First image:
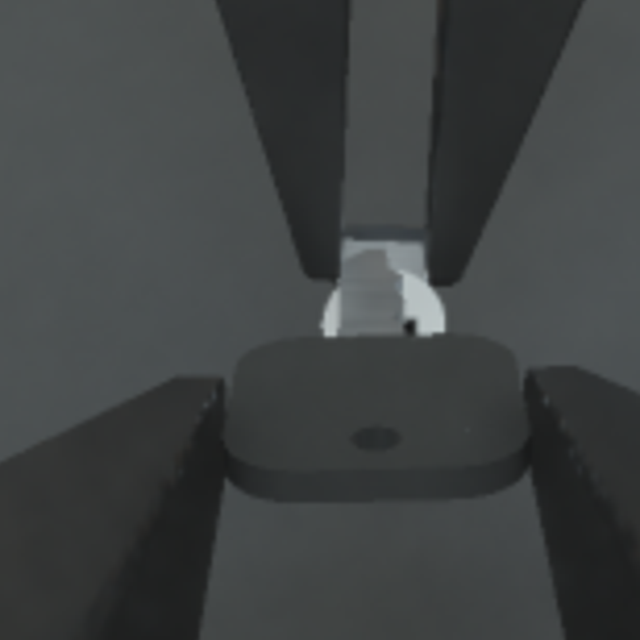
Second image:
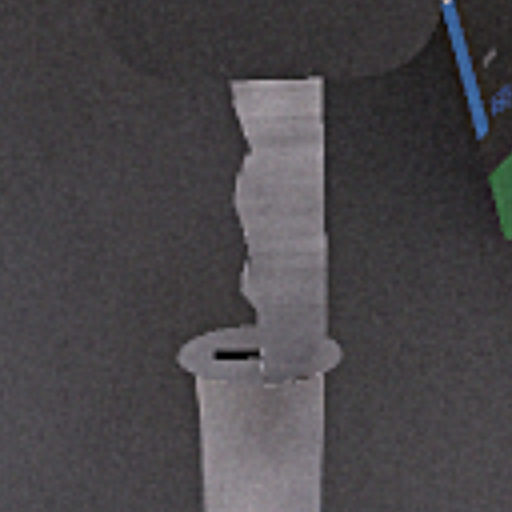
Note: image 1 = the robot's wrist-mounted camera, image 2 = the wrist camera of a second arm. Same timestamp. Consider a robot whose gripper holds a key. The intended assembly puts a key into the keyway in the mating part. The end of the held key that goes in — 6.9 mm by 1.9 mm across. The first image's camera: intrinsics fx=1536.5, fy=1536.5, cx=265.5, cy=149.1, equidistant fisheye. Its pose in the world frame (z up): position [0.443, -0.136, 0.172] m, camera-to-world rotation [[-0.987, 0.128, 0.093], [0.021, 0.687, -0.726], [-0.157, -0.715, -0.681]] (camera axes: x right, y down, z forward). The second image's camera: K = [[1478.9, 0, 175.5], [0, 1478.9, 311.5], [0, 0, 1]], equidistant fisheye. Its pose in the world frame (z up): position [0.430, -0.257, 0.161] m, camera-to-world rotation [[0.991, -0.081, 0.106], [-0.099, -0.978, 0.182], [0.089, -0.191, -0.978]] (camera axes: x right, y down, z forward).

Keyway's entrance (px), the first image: (384, 326)
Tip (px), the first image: (374, 258)
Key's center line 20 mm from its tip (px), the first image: (375, 339)
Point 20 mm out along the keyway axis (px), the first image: (386, 399)
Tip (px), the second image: (278, 377)
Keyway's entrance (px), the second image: (259, 354)
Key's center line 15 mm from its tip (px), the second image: (274, 176)
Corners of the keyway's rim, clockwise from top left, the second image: (214, 350), (304, 348), (305, 358), (213, 360)
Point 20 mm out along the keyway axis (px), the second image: (253, 105)
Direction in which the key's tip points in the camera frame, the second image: [0.04, 0.96, 0.26]
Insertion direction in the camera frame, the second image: [0.04, 0.94, 0.34]
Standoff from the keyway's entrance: 1.2 mm
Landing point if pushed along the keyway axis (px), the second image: (278, 392)
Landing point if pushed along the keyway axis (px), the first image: (374, 254)
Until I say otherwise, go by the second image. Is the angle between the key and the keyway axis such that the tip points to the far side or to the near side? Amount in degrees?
4 degrees to the near side
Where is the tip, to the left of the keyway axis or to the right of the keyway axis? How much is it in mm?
1.4 mm right
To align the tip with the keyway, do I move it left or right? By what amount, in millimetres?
1.4 mm left
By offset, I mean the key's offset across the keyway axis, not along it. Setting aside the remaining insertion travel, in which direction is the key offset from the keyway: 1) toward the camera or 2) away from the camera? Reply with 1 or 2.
1
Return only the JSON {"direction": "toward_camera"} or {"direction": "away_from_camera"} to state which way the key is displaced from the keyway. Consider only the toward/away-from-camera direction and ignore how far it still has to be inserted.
{"direction": "toward_camera"}
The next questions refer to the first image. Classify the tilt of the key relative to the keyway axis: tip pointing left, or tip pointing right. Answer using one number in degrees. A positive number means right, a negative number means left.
0
